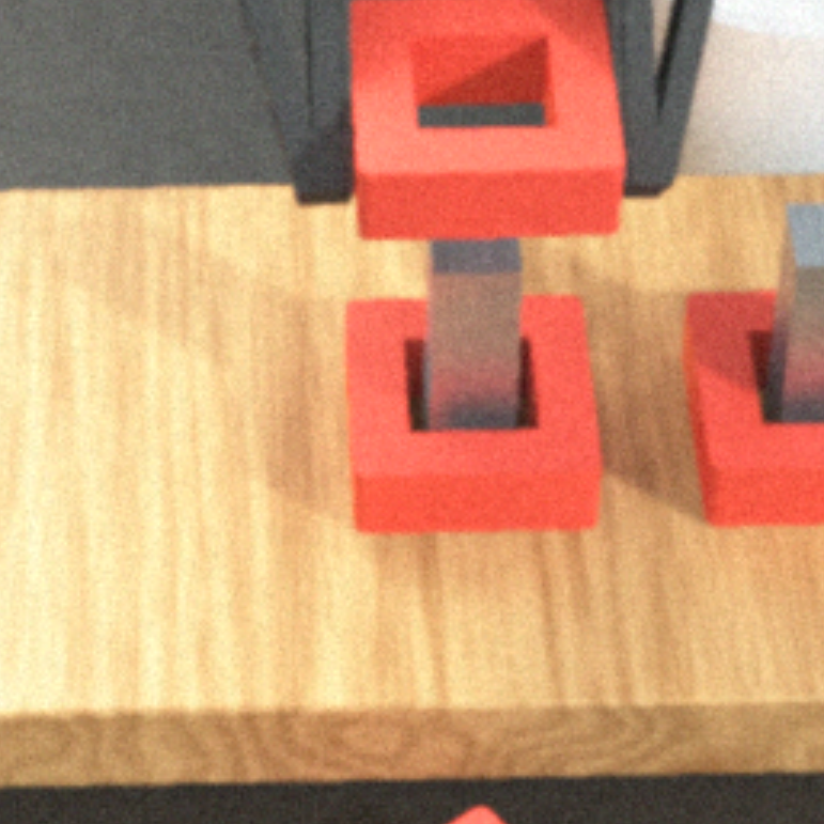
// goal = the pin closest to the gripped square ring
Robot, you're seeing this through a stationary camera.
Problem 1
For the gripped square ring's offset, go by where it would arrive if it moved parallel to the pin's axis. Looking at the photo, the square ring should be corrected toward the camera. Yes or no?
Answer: No

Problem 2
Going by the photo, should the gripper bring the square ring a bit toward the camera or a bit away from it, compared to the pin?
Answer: A bit away from the camera, 0.7 mm.

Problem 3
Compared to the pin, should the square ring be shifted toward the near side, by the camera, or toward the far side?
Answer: Toward the far side, 0.7 mm.
